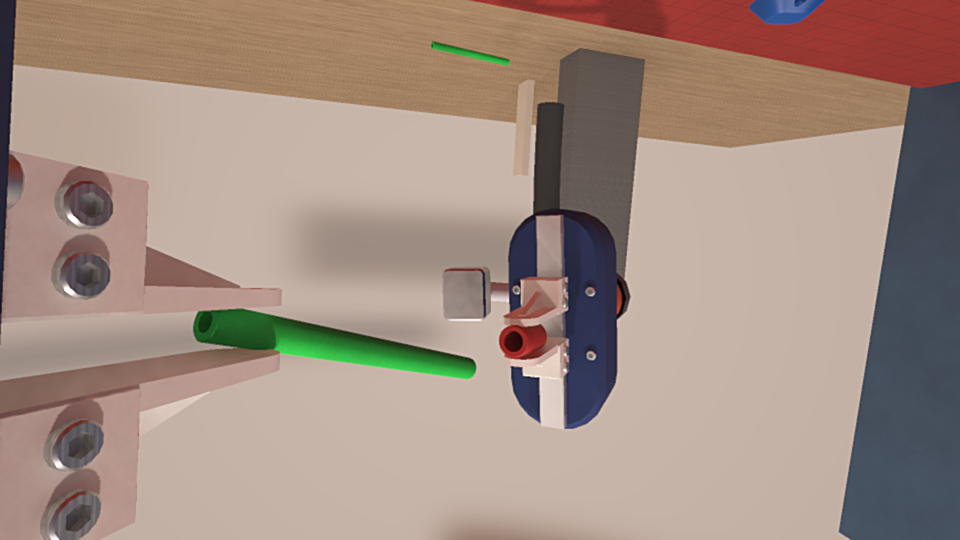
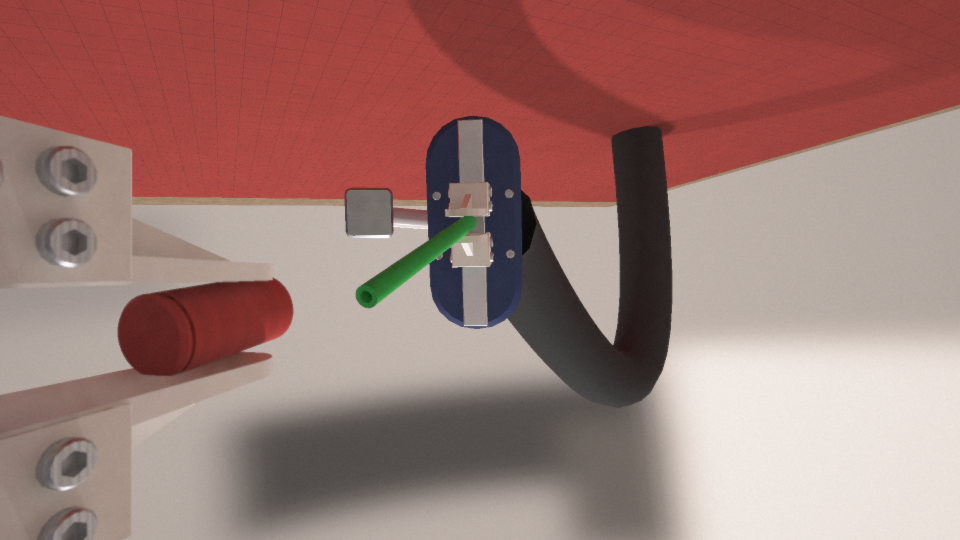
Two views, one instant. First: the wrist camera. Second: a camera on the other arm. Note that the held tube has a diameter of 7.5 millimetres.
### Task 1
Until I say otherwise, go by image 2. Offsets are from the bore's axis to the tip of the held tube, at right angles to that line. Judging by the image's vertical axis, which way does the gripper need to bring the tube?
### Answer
Up

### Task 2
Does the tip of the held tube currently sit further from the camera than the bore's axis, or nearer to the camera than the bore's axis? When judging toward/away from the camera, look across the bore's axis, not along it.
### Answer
further

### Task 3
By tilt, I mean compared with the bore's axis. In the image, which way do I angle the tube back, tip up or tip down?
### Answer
Tip up

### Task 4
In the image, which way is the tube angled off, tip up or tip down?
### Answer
Tip down

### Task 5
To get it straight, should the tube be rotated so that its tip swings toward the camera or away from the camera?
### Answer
Toward the camera

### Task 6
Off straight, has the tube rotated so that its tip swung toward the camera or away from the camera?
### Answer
Away from the camera
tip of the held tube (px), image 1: (467,368)
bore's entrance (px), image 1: (513,341)
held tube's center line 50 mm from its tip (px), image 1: (370,351)
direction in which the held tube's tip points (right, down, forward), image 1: [0.48, 0.26, 0.84]
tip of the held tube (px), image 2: (366,296)
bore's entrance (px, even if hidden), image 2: (265,307)
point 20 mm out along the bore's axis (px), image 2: (320,293)
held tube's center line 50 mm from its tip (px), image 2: (432,249)
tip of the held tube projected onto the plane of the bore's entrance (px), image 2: (266,329)
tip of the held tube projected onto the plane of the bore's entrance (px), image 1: (513,352)
